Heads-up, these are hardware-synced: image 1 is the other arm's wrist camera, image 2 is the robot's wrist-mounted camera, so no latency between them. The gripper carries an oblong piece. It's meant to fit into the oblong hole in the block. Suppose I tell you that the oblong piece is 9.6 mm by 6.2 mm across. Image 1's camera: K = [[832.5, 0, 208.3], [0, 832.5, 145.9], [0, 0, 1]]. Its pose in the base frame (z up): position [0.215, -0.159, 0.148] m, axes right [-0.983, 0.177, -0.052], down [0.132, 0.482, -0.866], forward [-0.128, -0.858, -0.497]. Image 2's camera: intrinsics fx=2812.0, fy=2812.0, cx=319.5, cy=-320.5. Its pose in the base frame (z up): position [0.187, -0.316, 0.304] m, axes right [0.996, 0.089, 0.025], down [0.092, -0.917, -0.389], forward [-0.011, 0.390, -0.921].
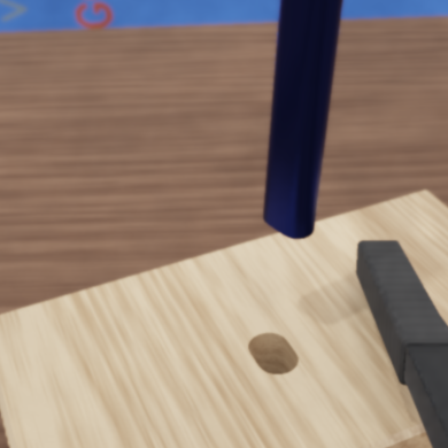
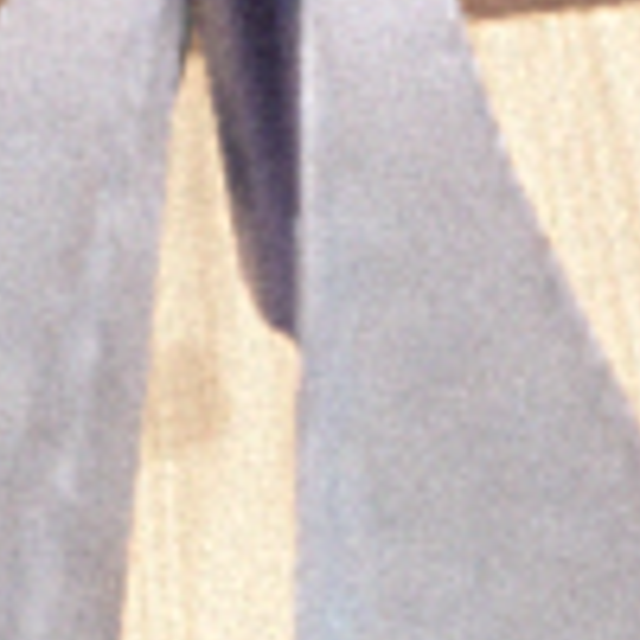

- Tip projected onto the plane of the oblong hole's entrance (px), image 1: (288, 336)
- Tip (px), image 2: (283, 283)
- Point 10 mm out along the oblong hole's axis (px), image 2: (327, 282)
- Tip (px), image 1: (288, 223)

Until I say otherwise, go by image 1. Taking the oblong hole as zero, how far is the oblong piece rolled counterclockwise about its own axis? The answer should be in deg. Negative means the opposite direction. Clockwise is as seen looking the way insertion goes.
+20

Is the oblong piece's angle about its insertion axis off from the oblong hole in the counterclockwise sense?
Yes.
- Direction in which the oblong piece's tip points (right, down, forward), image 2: [0.02, 0.48, 0.88]
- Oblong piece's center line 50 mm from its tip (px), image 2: (258, 68)

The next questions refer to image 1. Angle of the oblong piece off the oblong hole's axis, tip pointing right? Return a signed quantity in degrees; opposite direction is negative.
-5

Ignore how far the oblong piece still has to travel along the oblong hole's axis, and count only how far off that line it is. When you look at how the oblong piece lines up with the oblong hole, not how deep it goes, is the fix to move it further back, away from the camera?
No

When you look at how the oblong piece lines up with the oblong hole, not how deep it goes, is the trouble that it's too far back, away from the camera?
Yes
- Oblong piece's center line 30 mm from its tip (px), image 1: (304, 67)

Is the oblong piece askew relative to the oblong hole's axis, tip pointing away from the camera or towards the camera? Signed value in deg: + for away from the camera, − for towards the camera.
+5
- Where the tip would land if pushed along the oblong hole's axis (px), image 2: (279, 335)
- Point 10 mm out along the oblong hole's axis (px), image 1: (272, 310)
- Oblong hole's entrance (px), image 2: (324, 302)
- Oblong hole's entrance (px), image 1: (273, 353)

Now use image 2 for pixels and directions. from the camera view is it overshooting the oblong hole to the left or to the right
to the left

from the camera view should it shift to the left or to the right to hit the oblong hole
to the right
